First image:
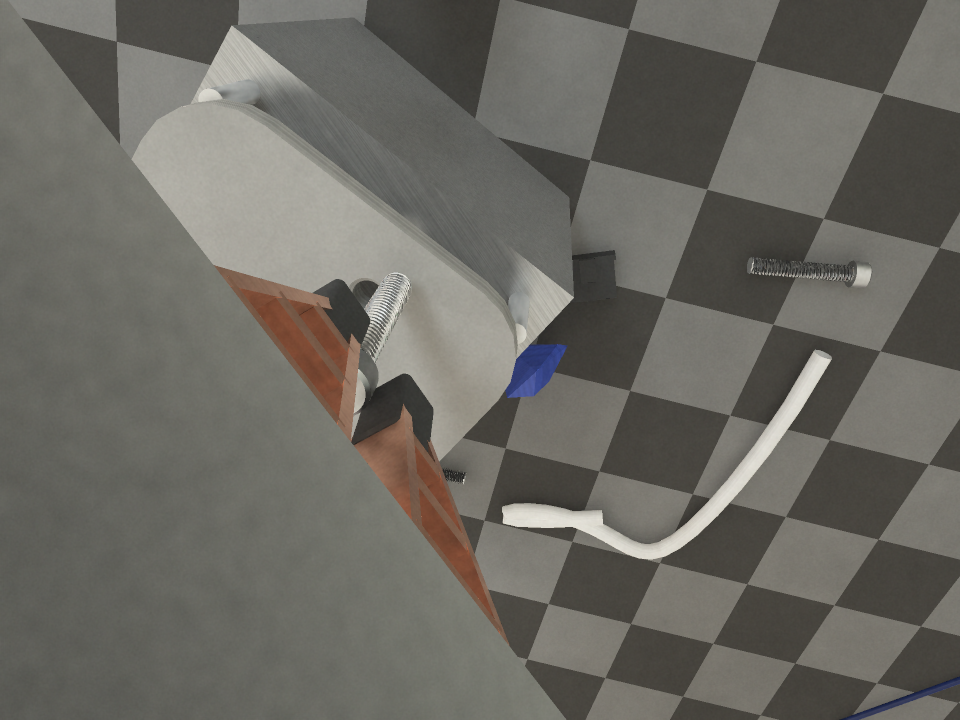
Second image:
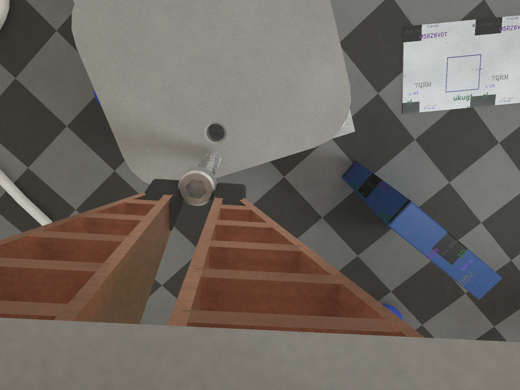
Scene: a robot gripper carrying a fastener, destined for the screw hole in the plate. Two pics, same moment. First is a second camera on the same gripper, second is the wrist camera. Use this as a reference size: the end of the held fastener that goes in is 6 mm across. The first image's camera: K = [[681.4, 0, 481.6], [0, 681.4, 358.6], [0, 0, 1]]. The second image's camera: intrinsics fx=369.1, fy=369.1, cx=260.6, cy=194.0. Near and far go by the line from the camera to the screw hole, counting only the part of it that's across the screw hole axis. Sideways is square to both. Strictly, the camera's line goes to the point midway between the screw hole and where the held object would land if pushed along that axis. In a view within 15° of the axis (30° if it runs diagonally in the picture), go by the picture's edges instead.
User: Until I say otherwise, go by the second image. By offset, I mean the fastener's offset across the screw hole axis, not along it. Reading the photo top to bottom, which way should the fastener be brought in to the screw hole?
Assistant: Toward the top
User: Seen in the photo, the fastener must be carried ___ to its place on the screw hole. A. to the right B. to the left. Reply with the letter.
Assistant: A
